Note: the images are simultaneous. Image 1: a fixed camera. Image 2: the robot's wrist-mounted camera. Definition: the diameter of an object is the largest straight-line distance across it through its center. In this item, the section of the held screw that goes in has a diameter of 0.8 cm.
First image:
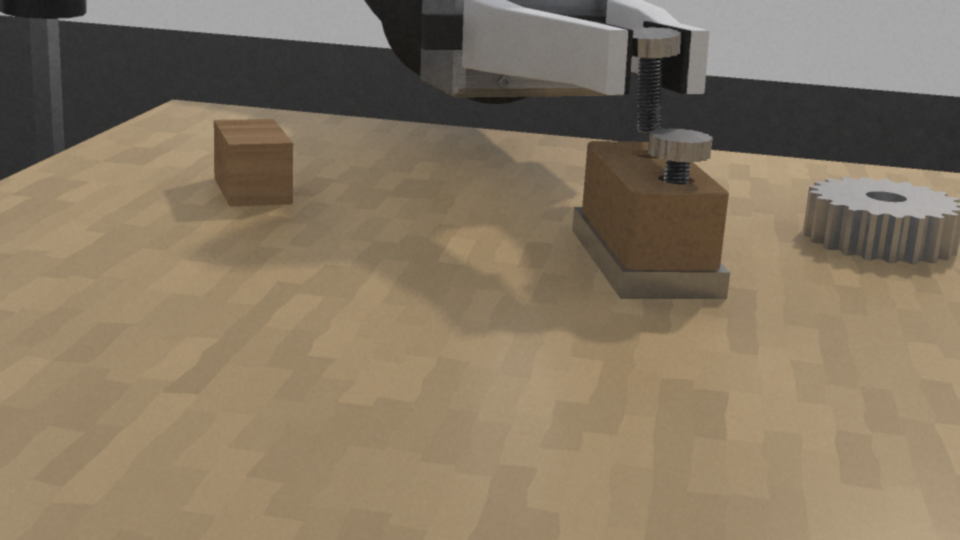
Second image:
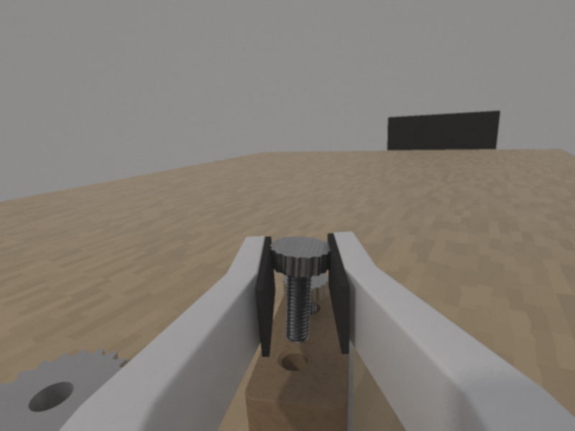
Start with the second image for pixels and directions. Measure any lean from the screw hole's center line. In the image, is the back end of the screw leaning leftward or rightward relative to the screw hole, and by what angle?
Rightward, 5°

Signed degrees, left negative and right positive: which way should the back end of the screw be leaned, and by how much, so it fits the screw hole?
-5°

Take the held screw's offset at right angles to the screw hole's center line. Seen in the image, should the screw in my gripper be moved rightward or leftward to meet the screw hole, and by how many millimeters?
Leftward, 1.2 mm

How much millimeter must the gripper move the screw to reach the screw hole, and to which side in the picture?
1.2 mm to the left

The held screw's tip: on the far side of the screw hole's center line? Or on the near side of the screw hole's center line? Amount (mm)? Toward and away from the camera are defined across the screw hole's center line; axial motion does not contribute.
0.6 mm to the far side

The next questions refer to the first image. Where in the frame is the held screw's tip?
[648, 130]

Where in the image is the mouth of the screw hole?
[648, 154]

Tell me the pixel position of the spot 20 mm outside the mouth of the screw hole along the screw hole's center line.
[654, 94]

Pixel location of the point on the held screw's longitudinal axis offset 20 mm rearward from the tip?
[650, 70]

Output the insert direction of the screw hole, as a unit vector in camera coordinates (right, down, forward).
[-0.05, 0.95, 0.32]

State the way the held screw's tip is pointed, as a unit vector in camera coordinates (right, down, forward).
[0.02, 0.93, 0.36]

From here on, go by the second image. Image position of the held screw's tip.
[296, 336]

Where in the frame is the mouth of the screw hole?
[294, 358]

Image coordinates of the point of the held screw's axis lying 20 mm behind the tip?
[299, 281]

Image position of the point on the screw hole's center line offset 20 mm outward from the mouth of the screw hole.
[291, 306]

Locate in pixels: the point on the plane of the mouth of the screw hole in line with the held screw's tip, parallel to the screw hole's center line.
[298, 357]

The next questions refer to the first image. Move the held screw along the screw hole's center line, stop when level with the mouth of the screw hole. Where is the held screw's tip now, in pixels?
[646, 154]
